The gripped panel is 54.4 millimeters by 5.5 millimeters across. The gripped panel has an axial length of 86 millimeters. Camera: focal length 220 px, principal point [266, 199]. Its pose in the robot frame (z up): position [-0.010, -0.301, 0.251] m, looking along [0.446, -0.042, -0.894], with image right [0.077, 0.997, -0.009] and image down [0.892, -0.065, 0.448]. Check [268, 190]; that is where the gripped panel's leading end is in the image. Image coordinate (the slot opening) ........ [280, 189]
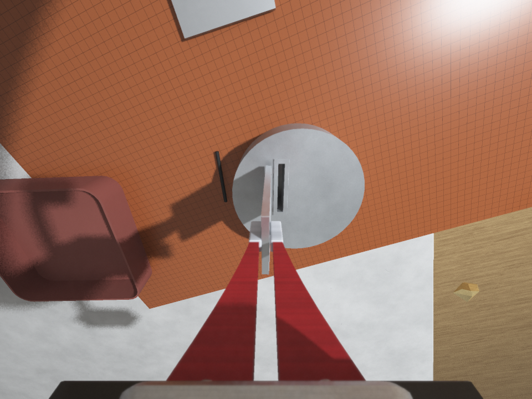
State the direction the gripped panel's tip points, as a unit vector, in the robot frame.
[-0.07, 0.03, -1.00]
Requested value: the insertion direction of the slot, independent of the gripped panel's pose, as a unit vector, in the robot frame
[0.00, 0.00, -1.00]
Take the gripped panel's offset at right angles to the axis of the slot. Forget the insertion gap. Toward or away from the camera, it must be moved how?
Away from the camera
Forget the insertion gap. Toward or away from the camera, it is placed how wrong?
Too much toward the camera
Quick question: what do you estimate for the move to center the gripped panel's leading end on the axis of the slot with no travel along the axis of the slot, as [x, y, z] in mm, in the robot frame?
[1.8, 12.8, 0.0]
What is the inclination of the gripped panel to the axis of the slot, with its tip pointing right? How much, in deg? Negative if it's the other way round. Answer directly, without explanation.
2
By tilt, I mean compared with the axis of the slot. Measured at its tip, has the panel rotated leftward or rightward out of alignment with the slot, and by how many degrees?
Rightward, 2°
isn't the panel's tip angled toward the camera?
yes
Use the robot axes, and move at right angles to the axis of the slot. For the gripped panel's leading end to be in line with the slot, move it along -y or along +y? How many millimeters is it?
12.8 mm +y
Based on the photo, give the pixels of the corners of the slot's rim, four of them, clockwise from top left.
[278, 163], [284, 163], [282, 211], [277, 211]
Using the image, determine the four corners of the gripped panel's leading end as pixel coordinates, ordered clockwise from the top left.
[265, 165], [271, 165], [270, 211], [265, 211]
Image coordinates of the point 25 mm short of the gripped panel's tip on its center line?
[267, 202]
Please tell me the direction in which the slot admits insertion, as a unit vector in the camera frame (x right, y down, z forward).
[0.01, -0.45, 0.89]
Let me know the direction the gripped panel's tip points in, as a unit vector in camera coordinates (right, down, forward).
[0.04, -0.51, 0.86]
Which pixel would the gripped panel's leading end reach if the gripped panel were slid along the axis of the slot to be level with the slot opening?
[268, 188]
